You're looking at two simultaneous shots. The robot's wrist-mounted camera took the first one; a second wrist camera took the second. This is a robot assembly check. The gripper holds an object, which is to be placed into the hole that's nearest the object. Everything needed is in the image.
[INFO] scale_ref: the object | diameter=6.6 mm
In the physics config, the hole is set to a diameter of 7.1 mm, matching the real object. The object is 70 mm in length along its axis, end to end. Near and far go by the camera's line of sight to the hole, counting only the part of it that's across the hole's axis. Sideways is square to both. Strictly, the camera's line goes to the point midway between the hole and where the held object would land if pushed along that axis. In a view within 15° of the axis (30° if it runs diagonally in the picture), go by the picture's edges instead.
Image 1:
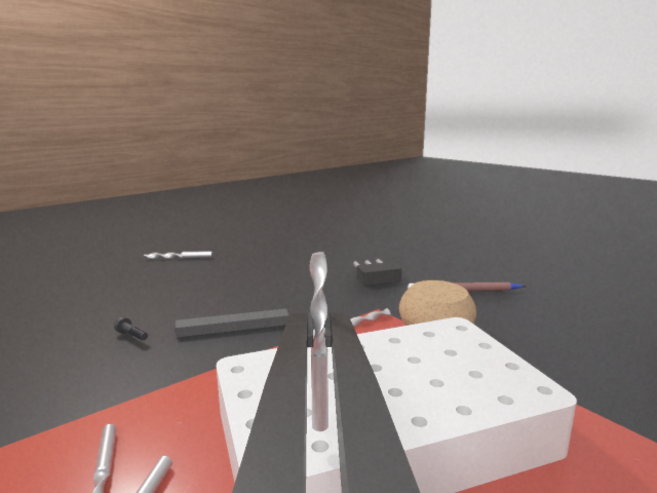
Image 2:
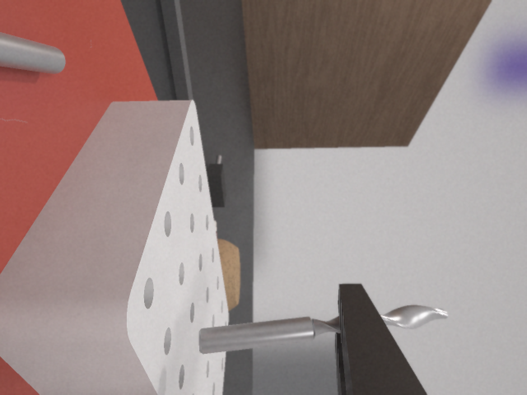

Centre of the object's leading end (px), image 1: x=320, y=428
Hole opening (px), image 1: x=320, y=446
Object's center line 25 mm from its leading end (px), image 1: x=319, y=367
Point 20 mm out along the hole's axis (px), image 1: x=319, y=403
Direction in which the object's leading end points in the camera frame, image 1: [0.01, 0.99, 0.16]
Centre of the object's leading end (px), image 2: x=199, y=341
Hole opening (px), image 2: x=167, y=341
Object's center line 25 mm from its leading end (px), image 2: x=290, y=330
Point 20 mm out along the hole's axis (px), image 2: x=241, y=340
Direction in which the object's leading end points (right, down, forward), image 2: [-0.99, 0.07, -0.11]
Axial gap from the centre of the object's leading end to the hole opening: 9 mm
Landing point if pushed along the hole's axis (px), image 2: x=167, y=341
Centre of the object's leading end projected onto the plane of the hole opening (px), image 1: x=320, y=446
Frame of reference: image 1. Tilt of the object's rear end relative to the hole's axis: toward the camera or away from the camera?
Away
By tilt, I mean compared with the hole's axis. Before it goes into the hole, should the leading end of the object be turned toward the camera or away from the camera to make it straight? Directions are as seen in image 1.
away
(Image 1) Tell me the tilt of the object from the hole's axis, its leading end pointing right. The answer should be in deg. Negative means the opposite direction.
0
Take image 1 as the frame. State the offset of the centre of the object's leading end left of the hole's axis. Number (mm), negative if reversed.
0
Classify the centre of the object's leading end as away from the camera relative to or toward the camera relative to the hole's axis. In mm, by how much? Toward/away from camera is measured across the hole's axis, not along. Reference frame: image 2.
0 mm
